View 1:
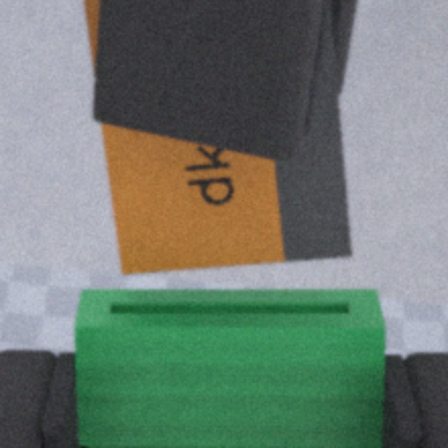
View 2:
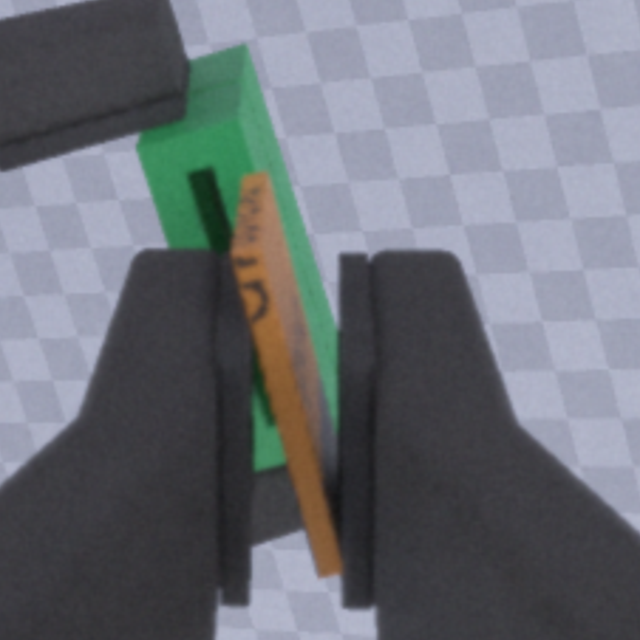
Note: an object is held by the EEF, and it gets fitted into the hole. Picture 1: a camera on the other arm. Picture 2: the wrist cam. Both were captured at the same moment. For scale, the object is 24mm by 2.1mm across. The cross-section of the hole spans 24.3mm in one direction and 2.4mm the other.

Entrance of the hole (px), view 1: [228, 307]
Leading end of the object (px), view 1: [236, 263]
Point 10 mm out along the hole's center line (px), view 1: [227, 217]
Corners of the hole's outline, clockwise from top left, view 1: [111, 302], [346, 302], [348, 312], [109, 312]
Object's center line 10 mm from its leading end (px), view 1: [225, 173]
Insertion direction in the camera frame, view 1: [0.04, 0.93, 0.36]
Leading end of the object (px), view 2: [290, 308]
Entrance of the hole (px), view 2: [240, 299]
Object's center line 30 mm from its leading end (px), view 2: [289, 407]
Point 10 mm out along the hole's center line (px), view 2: [237, 340]
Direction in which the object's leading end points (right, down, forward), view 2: [0.09, -0.11, 0.99]
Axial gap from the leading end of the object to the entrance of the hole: 3.1 mm
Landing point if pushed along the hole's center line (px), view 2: [290, 295]
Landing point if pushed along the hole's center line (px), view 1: [236, 290]
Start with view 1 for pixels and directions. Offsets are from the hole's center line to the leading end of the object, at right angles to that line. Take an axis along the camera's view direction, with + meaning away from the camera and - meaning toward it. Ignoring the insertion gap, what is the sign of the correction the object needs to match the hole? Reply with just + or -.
-
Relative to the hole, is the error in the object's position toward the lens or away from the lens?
Away from the lens
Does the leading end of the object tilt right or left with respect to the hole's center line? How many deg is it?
Right, 6°
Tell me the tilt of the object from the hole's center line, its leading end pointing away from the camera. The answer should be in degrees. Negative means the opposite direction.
-2
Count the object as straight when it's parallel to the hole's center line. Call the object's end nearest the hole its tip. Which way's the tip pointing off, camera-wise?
Toward the camera.
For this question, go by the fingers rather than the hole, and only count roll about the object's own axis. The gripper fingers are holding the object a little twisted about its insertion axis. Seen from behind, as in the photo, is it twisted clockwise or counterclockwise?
Counterclockwise
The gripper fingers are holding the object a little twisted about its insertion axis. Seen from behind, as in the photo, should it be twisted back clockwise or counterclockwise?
Clockwise
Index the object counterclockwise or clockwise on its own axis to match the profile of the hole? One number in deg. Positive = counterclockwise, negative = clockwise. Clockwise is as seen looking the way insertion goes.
+2
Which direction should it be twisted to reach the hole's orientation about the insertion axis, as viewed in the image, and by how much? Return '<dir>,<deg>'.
counterclockwise,2
